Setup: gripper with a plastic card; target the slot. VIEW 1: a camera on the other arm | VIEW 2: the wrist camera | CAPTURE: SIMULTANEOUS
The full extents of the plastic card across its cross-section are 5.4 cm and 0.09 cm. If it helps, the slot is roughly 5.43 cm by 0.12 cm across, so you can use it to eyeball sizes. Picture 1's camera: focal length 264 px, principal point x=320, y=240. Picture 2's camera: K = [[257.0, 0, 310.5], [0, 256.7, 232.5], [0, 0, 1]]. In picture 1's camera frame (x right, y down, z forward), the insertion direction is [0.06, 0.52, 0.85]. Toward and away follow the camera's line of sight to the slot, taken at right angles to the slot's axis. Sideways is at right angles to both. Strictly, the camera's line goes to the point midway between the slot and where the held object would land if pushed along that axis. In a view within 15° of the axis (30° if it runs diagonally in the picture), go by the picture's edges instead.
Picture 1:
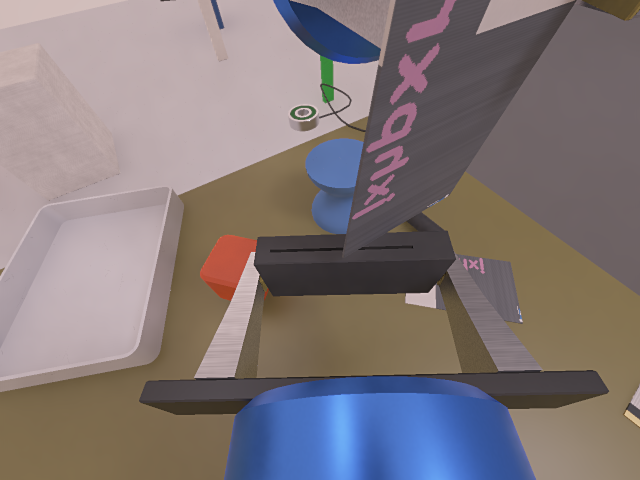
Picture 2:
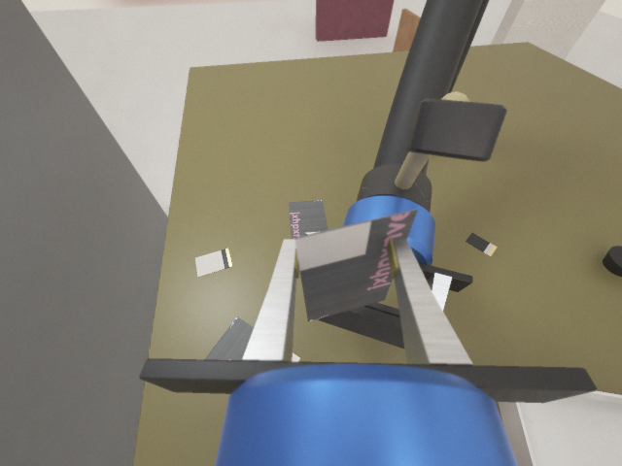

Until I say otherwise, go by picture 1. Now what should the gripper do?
Tilt the plastic card's tail end 4° left, pivoting on its tip. Twist it 33° clockwise, as seen from its tail end. Shift the plastic card 20 mm left and 14 mm toward the camera. Then push it straight in.
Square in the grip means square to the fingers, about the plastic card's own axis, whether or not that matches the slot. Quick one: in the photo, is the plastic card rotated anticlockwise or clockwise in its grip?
It's rotated anticlockwise in its grip.
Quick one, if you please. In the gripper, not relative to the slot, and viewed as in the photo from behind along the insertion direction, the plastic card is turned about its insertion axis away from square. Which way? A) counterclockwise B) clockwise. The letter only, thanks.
A
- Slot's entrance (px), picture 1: x=340, y=249
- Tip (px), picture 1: x=399, y=223
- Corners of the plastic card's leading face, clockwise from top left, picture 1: x=345, y=254, x=445, y=195, x=446, y=196, x=346, y=256
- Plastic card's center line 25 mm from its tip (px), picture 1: x=422, y=176
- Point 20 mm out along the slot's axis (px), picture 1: x=340, y=217
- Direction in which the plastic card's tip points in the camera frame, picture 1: [-0.02, 0.52, 0.85]
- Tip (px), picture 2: x=346, y=310
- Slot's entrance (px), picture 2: x=382, y=311
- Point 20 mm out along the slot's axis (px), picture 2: x=389, y=298
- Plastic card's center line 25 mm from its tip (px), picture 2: x=349, y=292
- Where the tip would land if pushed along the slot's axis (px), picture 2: x=346, y=312
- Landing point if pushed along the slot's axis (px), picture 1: x=398, y=228
